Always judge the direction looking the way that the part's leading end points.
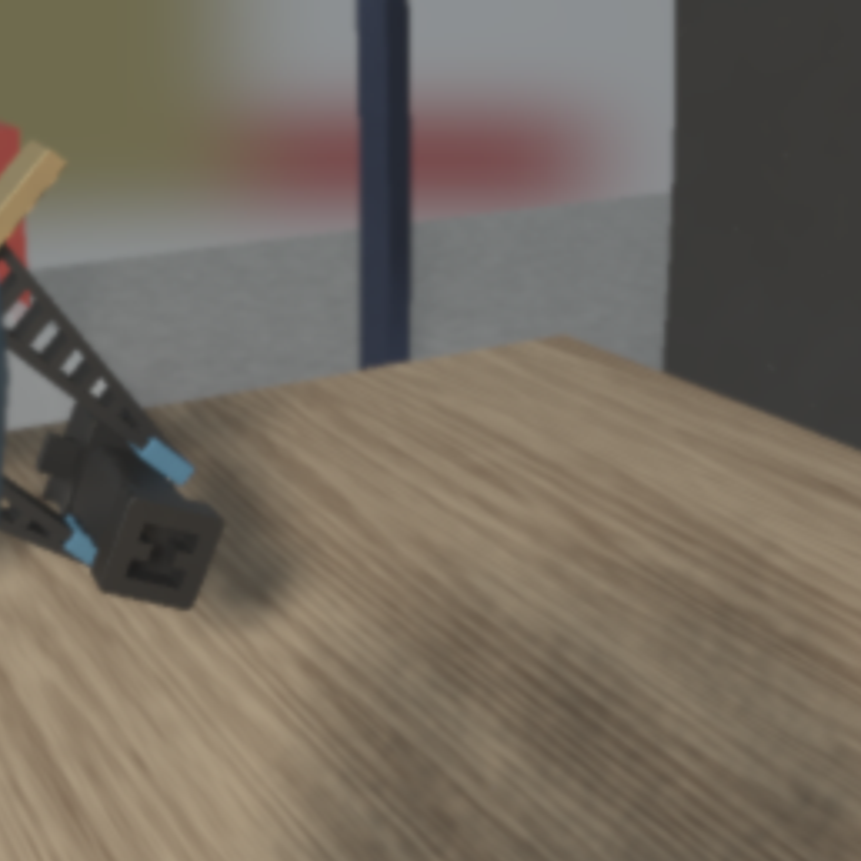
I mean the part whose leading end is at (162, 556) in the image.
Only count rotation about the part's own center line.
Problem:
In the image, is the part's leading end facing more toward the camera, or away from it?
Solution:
toward

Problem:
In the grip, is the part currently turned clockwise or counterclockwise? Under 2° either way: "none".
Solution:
clockwise
